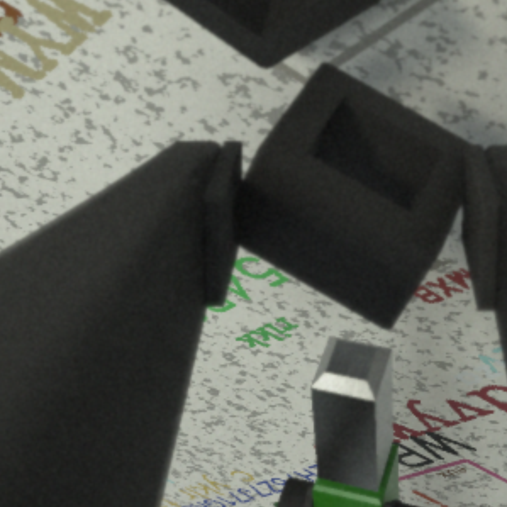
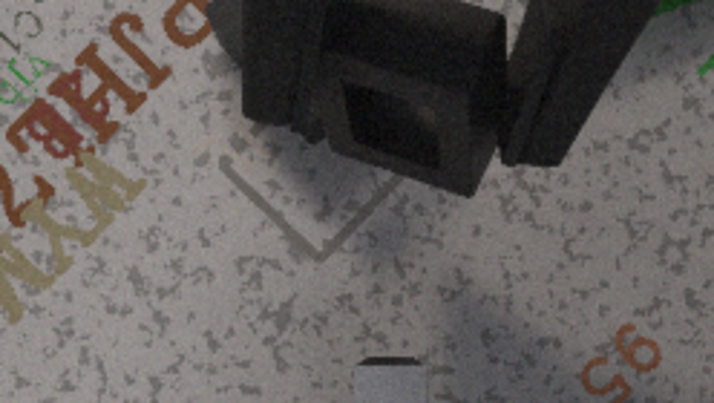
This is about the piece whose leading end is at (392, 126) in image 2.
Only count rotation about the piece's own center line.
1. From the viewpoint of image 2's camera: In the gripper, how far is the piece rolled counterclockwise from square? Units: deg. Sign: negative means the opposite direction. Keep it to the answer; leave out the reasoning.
+19
